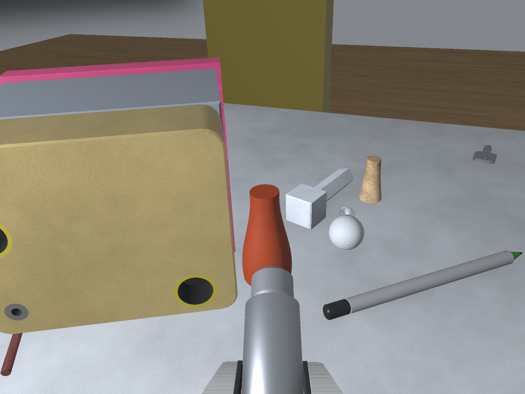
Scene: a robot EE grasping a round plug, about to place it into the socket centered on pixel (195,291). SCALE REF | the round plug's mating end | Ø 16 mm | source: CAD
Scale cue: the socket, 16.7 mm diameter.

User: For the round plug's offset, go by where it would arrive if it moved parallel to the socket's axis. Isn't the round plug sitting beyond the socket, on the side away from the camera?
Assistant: No

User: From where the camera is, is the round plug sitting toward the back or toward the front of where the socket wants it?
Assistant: front

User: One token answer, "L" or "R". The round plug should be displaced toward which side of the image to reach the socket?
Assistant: L

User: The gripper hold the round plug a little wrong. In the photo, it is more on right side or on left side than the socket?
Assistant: Right side

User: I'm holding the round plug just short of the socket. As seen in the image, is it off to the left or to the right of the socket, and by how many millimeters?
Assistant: To the right, 33 mm

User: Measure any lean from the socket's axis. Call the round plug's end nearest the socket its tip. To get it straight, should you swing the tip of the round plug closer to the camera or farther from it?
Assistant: farther

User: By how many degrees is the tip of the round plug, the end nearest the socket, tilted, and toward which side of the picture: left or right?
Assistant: 8.8° to the right
